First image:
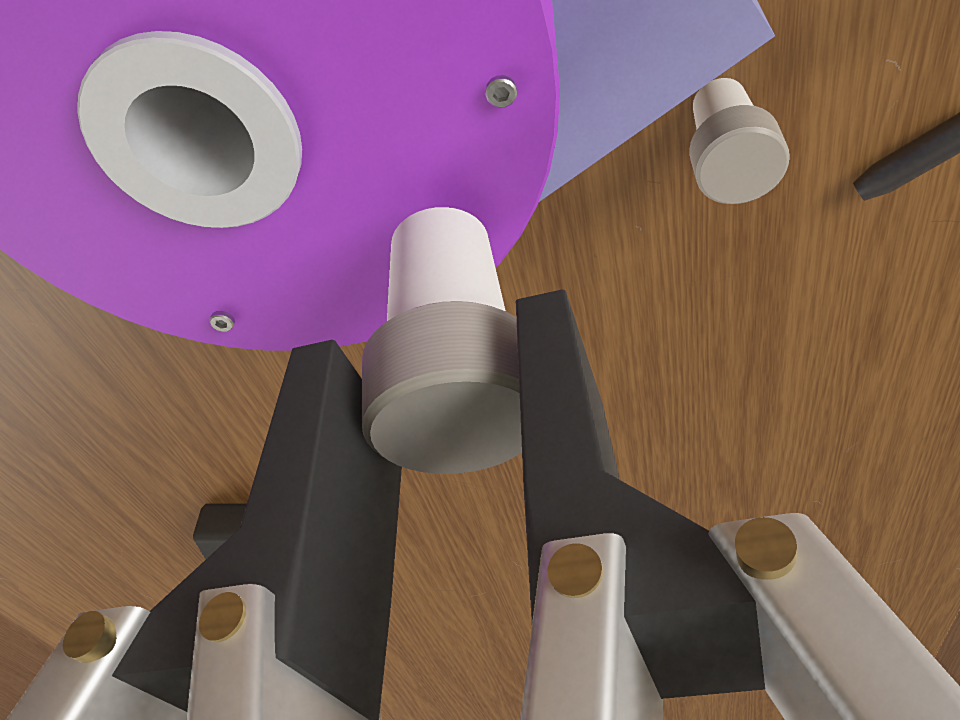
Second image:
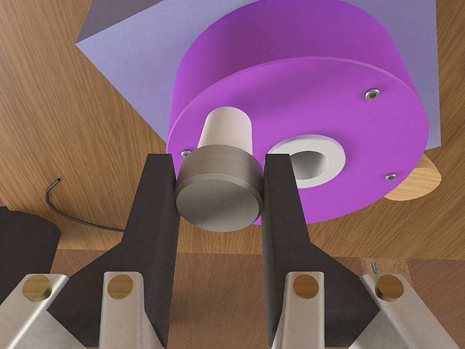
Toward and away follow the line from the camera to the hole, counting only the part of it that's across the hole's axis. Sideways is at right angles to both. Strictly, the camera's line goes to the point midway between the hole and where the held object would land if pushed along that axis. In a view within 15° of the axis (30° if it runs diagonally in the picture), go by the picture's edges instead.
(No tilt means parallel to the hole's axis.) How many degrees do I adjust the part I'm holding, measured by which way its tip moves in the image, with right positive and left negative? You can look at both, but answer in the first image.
8°

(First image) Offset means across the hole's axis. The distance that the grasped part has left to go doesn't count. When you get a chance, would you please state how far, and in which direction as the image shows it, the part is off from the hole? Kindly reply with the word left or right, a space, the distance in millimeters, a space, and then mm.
right 37.0 mm

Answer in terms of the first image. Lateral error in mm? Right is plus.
37.0 mm

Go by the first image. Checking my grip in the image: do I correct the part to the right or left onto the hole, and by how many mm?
Left, 37.0 mm

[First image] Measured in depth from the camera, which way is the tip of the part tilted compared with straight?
Toward the camera

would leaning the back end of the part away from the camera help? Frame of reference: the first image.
no

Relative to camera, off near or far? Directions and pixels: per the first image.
Far

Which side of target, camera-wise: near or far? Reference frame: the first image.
Far.

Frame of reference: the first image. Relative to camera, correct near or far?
Near
